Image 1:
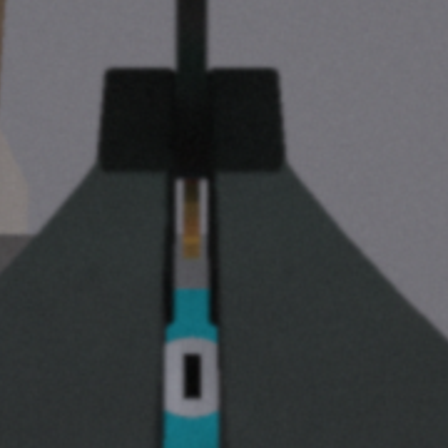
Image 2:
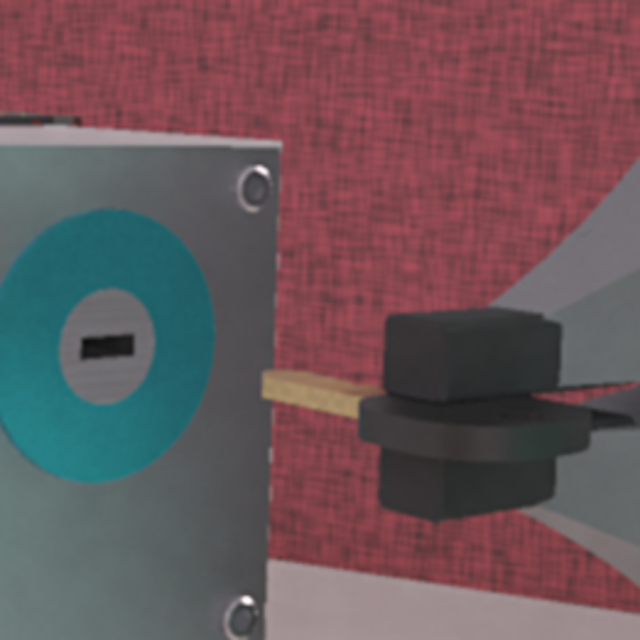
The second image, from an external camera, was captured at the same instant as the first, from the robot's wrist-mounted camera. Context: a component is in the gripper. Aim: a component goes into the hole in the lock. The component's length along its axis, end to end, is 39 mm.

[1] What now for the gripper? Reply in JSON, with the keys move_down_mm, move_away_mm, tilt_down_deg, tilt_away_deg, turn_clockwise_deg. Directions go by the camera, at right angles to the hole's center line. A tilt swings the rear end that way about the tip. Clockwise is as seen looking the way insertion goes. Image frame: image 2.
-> {"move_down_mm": 0.1, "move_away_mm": -0.2, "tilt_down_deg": 0, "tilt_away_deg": 0, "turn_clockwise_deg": 0}
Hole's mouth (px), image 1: (191, 376)
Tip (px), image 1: (191, 253)
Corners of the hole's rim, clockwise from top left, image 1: (182, 353), (200, 353), (201, 399), (182, 399)
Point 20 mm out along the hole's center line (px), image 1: (191, 292)
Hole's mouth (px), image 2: (107, 346)
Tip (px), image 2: (270, 380)
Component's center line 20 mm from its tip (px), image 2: (406, 409)
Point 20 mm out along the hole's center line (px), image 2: (218, 370)
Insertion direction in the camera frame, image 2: [-0.63, -0.08, 0.77]
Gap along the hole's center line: 28.3 mm
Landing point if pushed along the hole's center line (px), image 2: (109, 346)
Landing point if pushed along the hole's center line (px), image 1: (191, 377)
